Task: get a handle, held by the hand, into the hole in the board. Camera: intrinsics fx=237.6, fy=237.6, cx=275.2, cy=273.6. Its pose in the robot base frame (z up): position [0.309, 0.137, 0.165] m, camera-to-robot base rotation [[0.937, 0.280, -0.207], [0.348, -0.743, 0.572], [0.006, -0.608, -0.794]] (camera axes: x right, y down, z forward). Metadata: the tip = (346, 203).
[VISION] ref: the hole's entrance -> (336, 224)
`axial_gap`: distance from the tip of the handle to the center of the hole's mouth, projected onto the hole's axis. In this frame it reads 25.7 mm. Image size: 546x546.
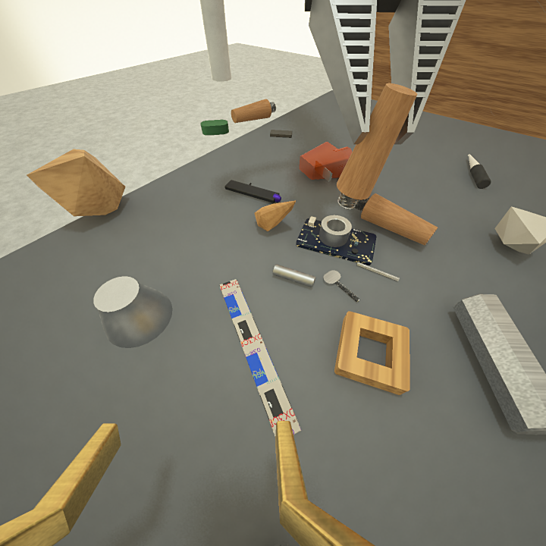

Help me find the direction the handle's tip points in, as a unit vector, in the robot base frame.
[-0.16, -0.06, -0.99]
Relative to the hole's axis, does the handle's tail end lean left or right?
right
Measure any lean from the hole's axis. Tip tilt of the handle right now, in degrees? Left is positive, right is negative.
+9.0°
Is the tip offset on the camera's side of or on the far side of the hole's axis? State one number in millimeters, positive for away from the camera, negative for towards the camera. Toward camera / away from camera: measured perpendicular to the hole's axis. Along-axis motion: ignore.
-2.1
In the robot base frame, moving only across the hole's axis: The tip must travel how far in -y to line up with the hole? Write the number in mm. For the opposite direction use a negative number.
-2.0
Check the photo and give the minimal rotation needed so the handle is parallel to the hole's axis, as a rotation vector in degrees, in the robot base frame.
[4, -9, 0]
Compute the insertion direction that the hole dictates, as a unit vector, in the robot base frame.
[0.00, 0.00, -1.00]
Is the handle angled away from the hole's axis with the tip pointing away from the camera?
no
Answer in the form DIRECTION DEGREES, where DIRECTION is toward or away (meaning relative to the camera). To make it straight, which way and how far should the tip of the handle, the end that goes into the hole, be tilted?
away 3.5
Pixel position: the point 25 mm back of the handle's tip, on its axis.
(359, 177)
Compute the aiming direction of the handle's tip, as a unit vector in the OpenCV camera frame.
[-0.17, 0.60, 0.78]
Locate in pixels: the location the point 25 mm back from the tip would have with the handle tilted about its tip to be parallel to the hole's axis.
(353, 176)
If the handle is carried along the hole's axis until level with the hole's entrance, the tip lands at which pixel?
(339, 226)
